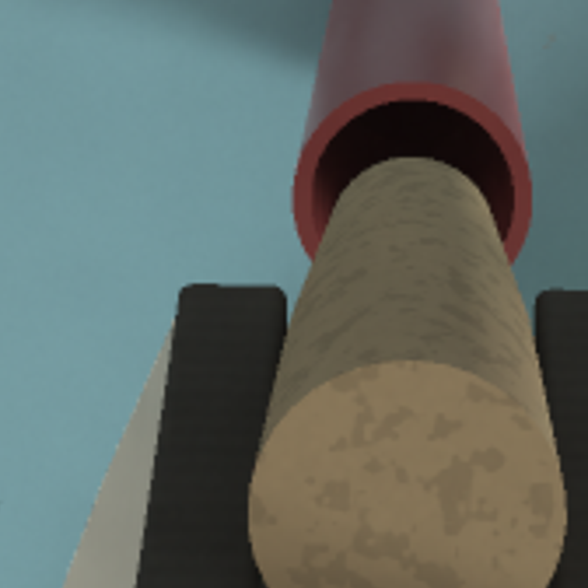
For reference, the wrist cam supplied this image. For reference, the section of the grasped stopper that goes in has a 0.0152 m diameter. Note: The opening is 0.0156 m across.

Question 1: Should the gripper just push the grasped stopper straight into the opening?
Yes. It's lined up and straight, so guide it straight in.
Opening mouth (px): (412, 199)
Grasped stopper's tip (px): (411, 238)
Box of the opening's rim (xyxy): [310, 99, 514, 298]
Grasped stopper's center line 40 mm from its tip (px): (407, 473)
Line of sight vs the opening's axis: 17°
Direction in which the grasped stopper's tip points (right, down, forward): [0.00, -0.11, 0.99]
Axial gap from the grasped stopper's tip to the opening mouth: 9.6 mm
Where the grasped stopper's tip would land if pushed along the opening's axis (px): (412, 199)
